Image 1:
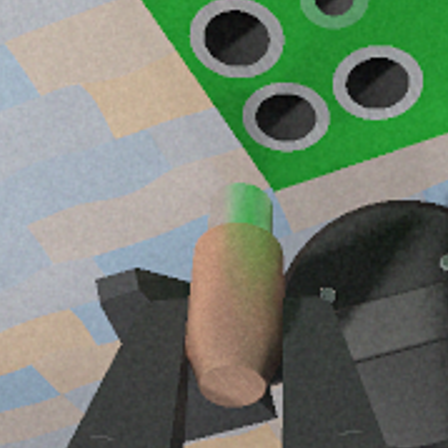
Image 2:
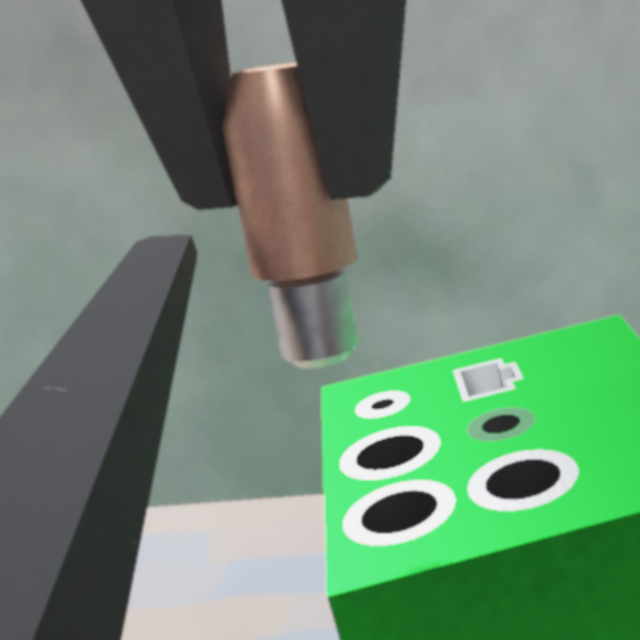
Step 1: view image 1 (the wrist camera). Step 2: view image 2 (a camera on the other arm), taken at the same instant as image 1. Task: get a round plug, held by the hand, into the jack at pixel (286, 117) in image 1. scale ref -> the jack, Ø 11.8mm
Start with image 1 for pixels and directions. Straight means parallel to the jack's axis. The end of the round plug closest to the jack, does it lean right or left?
It leans left.
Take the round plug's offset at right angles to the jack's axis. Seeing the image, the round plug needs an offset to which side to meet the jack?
The right
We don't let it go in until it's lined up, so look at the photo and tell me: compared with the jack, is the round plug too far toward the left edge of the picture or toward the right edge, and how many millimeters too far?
Toward the left edge, 7.1 mm
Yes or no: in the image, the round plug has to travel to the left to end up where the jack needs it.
No
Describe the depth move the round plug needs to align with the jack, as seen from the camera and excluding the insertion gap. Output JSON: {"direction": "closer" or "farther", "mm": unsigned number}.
{"direction": "farther", "mm": 1.2}
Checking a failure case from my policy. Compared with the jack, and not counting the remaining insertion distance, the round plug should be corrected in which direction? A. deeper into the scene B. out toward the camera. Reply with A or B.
A
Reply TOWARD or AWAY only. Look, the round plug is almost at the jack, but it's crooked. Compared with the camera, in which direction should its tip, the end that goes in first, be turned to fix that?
TOWARD
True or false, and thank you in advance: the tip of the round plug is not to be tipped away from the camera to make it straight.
True
